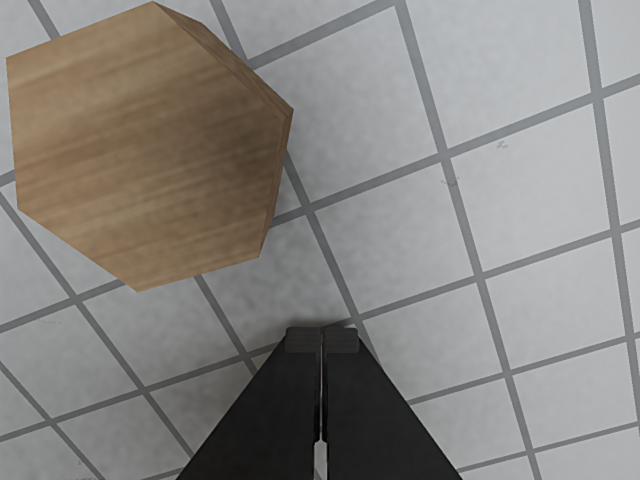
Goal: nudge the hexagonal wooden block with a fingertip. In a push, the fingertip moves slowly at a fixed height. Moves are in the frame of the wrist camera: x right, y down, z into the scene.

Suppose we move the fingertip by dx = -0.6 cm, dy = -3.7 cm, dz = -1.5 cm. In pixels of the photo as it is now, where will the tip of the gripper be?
(286, 149)

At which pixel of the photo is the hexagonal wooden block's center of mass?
(170, 153)

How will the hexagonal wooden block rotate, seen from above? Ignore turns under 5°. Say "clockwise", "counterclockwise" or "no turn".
counterclockwise

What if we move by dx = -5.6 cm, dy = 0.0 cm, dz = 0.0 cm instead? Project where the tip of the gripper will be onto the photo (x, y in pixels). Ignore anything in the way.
(55, 344)

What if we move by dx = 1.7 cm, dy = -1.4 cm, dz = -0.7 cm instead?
(411, 283)
